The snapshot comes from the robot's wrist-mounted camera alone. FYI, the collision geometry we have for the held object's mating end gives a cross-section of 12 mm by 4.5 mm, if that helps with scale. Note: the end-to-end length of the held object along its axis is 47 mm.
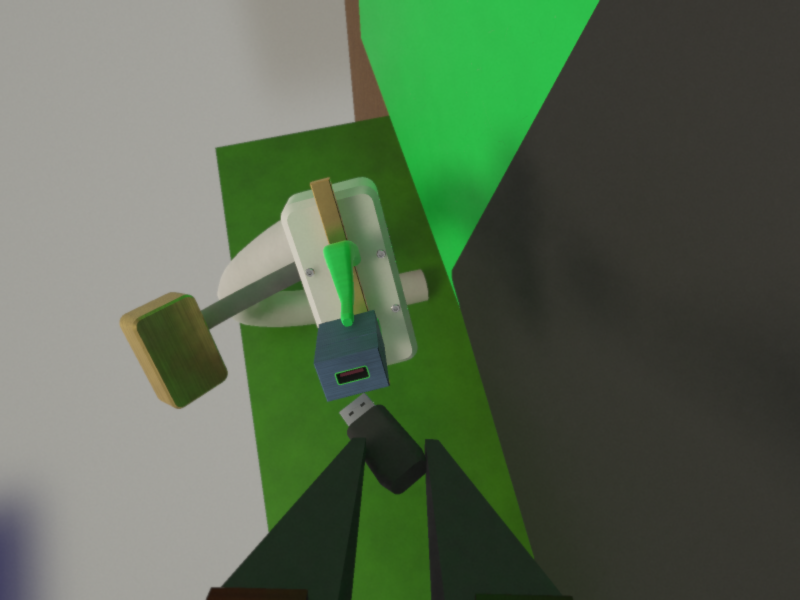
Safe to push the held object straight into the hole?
Not yet. Tilt the held object's tail end 20° to the left and 6° away from the viewer, pivoting on its tip. Twist it 15° clockwise, as seen from its tail end. Move the held object 0.001 m to the left and 0.004 m toward the viewer. Then push it straight in.
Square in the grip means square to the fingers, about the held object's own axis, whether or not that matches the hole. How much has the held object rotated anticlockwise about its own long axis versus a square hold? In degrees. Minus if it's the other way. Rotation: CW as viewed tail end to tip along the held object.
+32
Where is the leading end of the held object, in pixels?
[354, 405]
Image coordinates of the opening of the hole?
[352, 375]
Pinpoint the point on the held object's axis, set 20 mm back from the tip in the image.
[375, 432]
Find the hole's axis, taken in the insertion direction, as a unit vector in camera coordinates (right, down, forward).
[-0.09, -0.39, 0.91]
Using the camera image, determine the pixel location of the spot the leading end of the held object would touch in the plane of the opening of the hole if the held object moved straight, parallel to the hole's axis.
[354, 384]
